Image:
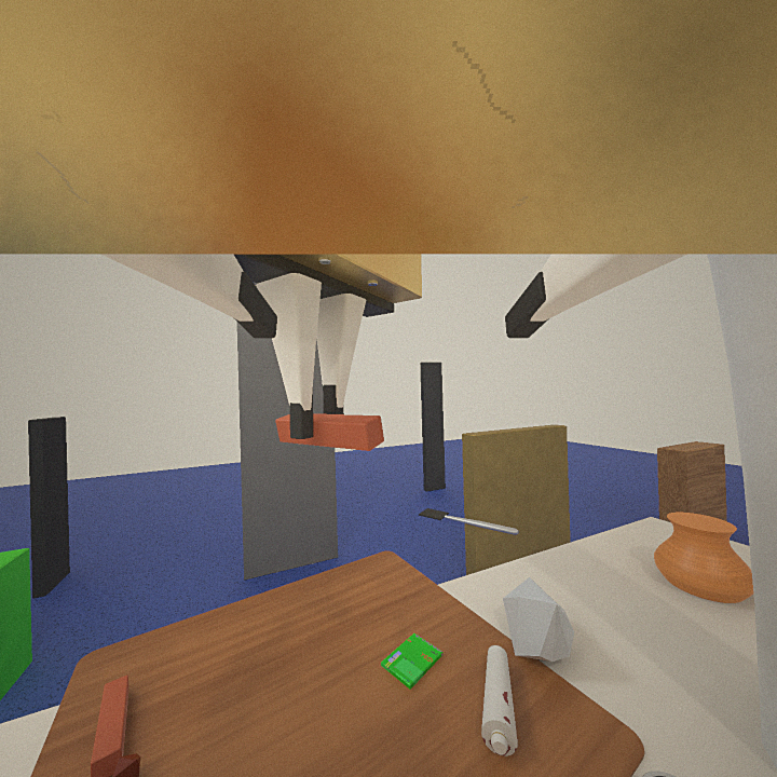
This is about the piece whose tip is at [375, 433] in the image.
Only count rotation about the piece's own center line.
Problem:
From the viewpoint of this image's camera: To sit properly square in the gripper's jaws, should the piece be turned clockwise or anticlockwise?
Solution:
Clockwise

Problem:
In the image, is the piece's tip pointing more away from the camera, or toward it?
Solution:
Toward
